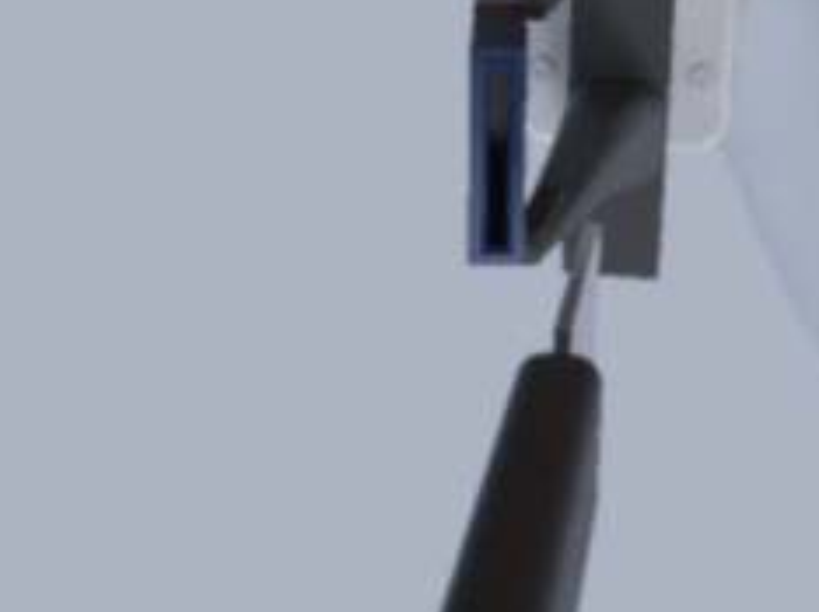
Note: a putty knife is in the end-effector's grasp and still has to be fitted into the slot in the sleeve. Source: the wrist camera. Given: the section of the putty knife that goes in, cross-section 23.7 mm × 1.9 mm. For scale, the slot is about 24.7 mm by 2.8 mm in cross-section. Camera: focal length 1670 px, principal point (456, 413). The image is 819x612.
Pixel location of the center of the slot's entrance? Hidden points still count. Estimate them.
(497, 159)

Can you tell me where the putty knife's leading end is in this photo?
(594, 291)

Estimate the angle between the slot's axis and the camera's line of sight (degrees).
16.6°

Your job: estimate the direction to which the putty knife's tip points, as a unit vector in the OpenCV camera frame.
[0.16, -0.43, 0.89]

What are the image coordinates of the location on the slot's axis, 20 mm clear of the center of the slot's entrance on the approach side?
(496, 208)

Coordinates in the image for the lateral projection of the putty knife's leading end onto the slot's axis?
(496, 184)

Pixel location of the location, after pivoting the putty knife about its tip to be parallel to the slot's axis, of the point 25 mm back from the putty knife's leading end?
(604, 372)

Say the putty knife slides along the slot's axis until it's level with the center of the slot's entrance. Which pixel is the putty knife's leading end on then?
(590, 262)

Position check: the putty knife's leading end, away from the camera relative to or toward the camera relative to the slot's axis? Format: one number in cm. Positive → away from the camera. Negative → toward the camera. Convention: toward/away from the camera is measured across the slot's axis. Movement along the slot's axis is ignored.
1.48

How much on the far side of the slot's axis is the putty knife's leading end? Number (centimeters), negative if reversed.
1.48

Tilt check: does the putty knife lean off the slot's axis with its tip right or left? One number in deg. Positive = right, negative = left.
7.7

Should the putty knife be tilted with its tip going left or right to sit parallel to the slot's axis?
left
